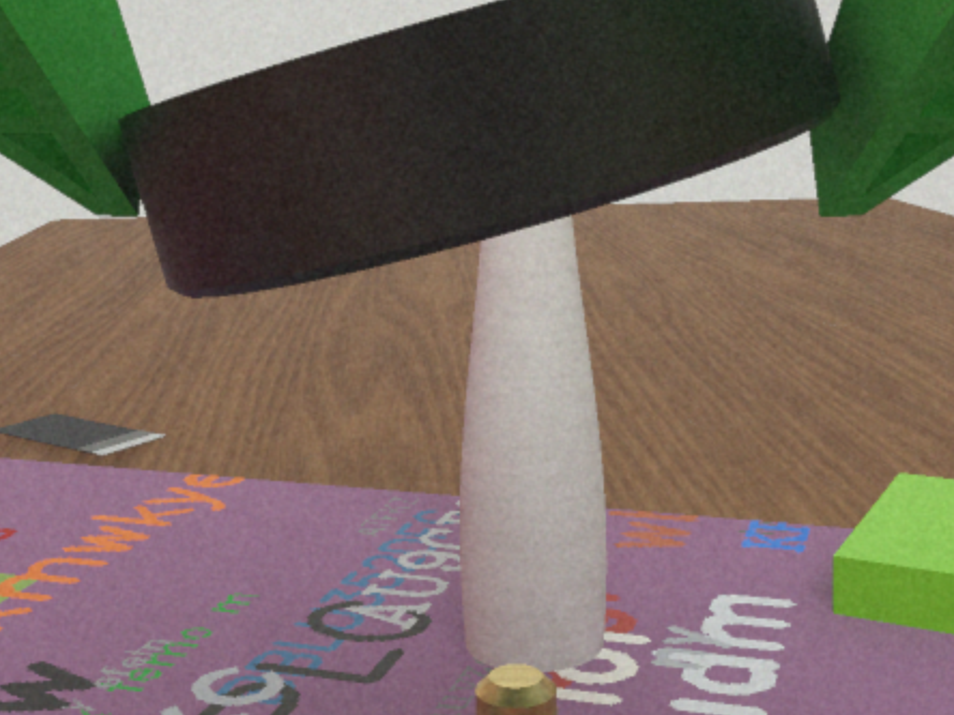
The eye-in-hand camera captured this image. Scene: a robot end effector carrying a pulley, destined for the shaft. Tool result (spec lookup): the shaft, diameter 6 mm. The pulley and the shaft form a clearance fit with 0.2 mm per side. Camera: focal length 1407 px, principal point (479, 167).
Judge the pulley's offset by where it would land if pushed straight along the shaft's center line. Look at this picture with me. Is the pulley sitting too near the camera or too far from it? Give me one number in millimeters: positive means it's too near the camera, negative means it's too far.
-4 mm
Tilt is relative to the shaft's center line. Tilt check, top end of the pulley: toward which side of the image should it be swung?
Right
